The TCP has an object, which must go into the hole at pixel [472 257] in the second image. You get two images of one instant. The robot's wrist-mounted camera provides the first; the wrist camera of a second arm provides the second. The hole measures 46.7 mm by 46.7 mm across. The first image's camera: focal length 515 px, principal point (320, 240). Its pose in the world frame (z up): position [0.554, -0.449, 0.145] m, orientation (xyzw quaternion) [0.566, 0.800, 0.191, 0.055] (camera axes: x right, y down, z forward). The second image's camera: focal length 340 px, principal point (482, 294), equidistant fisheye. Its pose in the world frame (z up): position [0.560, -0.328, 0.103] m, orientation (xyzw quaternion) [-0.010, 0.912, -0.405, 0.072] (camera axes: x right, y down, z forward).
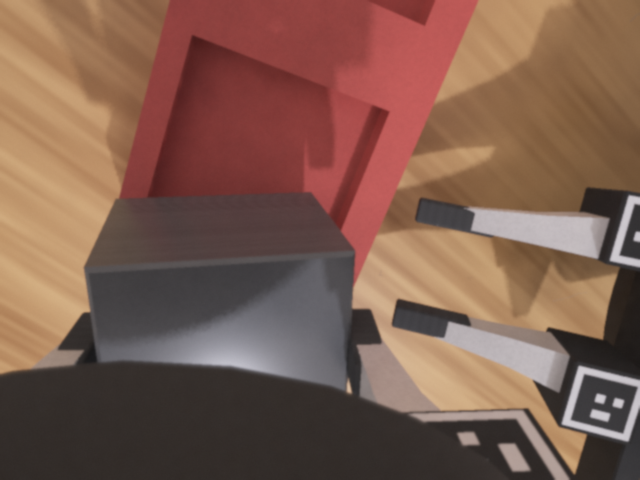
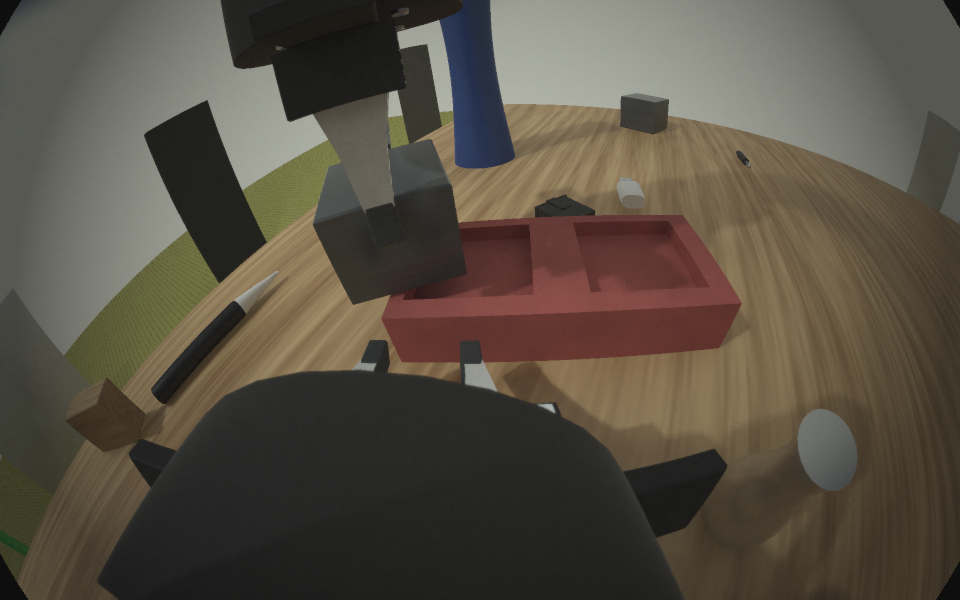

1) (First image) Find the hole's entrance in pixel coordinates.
(262, 172)

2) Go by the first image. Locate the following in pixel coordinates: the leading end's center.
(221, 280)

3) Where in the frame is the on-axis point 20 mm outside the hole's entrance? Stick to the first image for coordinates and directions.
(264, 197)

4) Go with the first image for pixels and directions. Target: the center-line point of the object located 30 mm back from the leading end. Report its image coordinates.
(228, 347)

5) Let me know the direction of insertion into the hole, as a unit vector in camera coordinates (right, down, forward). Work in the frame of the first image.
[-0.13, -0.37, 0.92]

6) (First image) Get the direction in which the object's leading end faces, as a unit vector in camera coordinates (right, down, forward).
[-0.22, -0.36, 0.91]

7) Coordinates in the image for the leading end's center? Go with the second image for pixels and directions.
(404, 254)

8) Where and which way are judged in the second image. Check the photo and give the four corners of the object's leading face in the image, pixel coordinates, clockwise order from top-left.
(356, 239), (444, 215), (465, 275), (355, 304)

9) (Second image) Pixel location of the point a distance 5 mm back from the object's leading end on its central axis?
(401, 245)

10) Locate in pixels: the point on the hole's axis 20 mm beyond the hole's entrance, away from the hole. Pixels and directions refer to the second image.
(464, 213)

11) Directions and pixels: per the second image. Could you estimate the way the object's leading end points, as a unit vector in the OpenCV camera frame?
[0.10, 0.68, 0.73]

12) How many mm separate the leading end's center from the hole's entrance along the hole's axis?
3 mm

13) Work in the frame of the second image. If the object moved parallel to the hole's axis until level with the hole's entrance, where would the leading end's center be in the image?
(405, 260)

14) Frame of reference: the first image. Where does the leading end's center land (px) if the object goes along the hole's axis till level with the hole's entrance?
(221, 275)

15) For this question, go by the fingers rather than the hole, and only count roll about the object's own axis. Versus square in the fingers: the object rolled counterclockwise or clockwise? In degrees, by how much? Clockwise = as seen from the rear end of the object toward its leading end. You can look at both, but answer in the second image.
0 degrees

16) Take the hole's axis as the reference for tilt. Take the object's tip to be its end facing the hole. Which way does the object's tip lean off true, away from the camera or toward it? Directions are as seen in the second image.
Away

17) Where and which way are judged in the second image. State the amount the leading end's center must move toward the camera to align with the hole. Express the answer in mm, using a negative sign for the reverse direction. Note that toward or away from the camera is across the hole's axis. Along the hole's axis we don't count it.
10

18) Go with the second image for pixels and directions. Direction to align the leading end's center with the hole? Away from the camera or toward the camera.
Toward

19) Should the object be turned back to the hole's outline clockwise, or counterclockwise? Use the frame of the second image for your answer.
clockwise

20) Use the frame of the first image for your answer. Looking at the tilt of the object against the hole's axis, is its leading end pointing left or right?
Left

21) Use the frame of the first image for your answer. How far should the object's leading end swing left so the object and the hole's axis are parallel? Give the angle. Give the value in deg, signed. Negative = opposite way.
-6

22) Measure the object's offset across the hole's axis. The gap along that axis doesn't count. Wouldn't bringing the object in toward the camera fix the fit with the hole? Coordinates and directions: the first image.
Yes
